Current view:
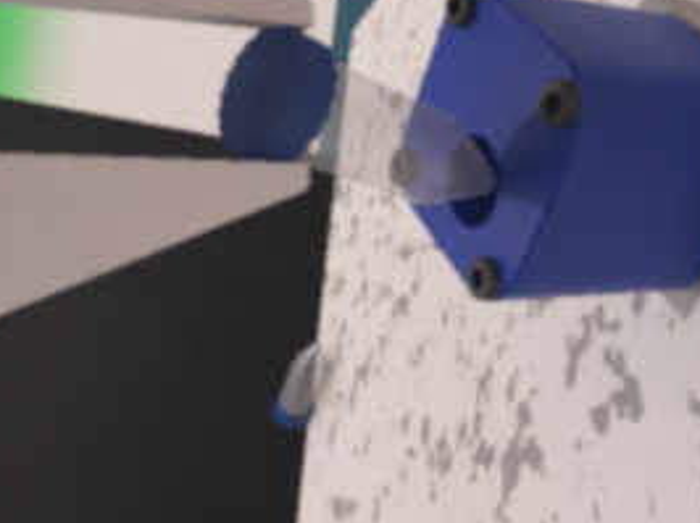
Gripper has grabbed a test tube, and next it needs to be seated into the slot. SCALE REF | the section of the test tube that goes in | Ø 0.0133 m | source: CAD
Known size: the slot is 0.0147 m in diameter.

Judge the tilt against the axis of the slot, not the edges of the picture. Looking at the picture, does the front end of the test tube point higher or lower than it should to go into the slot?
lower

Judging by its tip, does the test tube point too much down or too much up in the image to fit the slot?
down

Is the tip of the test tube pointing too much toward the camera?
No

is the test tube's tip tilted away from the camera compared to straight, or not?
yes

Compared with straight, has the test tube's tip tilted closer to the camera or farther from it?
Farther from the camera.

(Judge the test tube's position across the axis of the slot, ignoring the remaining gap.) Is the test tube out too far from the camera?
No

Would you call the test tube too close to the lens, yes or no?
Yes
